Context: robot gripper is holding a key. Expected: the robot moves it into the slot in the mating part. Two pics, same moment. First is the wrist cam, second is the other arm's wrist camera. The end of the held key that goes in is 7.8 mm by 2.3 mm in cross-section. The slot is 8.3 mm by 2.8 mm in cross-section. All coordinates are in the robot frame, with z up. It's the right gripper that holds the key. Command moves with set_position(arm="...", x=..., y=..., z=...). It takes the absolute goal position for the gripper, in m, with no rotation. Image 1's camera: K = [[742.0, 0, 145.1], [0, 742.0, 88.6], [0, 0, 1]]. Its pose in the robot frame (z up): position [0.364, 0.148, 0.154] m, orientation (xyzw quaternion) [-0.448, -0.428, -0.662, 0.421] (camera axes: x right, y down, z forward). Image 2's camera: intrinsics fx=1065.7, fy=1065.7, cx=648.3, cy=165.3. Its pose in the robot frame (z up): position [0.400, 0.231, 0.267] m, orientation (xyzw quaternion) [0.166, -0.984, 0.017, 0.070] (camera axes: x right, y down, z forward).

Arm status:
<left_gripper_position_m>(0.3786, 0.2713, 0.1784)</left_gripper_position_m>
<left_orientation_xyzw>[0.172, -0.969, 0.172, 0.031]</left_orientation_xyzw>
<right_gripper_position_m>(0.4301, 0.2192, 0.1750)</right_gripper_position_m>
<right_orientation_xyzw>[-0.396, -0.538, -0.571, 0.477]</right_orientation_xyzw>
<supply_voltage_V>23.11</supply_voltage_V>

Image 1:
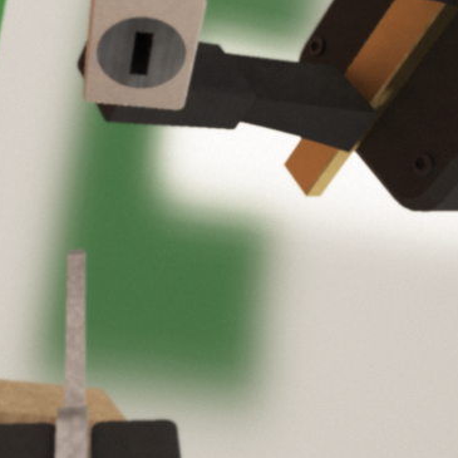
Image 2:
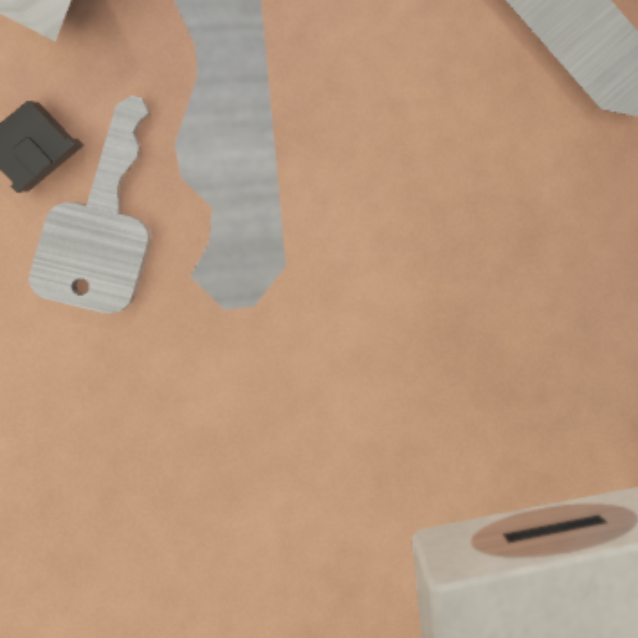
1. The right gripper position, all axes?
(0.4301, 0.2192, 0.1750)

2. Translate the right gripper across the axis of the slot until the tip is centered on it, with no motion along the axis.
set_position(arm="right", x=0.4086, y=0.2090, z=0.1781)
